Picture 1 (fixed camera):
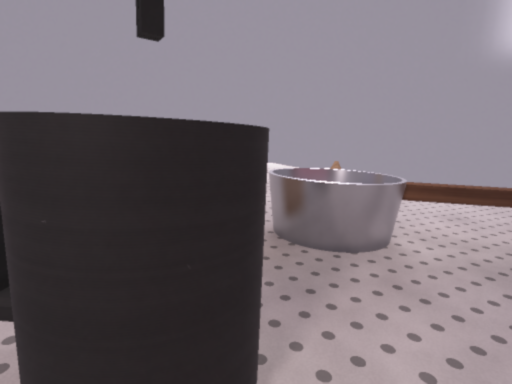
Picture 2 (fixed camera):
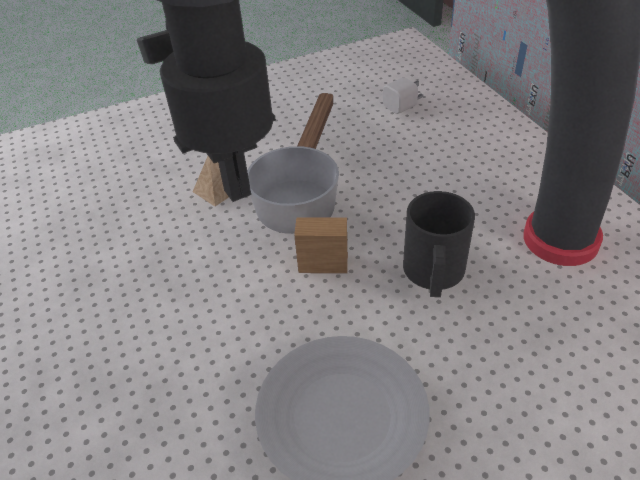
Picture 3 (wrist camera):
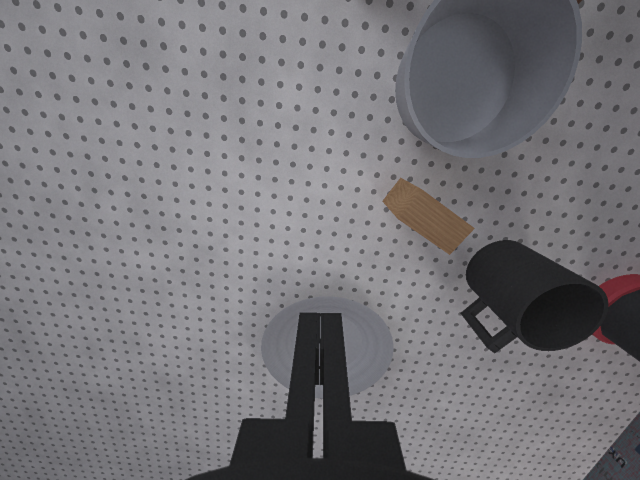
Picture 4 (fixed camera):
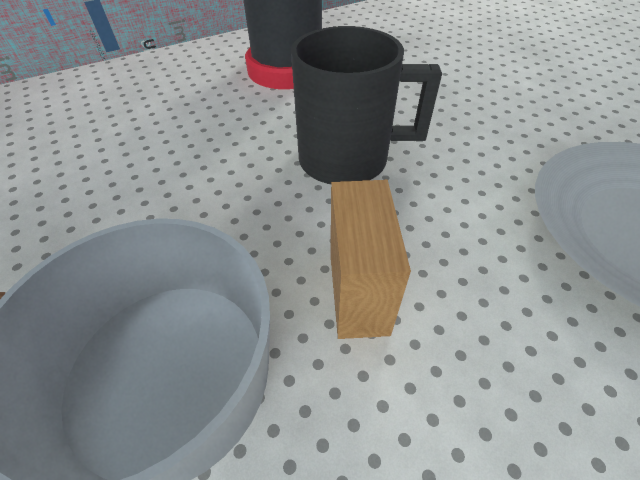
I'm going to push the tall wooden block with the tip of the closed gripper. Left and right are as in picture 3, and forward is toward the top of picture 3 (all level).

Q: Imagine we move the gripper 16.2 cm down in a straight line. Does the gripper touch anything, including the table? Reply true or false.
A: false
